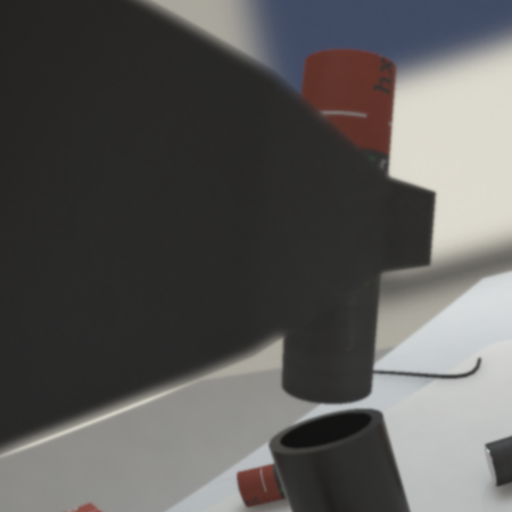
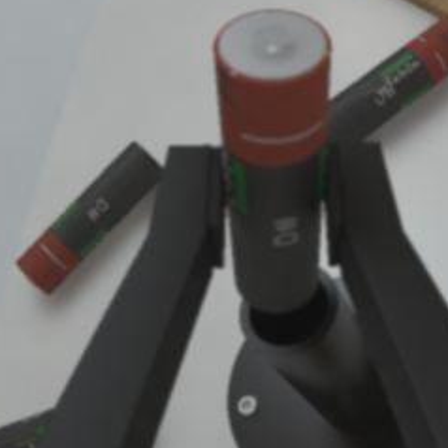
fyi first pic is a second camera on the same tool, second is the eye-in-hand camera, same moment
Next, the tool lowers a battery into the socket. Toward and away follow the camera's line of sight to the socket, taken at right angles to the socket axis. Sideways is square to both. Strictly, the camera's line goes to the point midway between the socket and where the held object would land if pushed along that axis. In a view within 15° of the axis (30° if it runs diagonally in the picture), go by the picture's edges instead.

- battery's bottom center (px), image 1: [326, 388]
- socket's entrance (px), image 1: [325, 429]
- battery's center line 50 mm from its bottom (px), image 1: [344, 136]
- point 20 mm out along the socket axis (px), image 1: [298, 333]
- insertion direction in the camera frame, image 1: [0.25, 0.97, -0.04]
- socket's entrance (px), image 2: [287, 307]
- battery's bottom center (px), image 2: [276, 277]
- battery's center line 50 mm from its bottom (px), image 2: [273, 112]
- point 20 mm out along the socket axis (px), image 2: [255, 266]
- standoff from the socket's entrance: 7.5 mm
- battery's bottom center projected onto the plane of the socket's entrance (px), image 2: [287, 292]
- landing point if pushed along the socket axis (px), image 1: [336, 422]

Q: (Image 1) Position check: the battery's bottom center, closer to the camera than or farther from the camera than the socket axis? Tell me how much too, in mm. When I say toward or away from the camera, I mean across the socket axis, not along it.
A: farther, 2.7 mm

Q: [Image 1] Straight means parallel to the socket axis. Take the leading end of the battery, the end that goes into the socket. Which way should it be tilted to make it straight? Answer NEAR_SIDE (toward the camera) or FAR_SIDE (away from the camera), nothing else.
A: NEAR_SIDE

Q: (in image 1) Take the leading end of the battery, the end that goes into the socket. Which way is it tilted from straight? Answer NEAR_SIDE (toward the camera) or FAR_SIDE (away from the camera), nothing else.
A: FAR_SIDE

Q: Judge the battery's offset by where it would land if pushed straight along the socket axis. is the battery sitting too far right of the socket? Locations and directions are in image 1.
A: yes

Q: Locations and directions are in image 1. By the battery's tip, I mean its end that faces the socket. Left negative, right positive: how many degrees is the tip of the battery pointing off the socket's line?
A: -17°
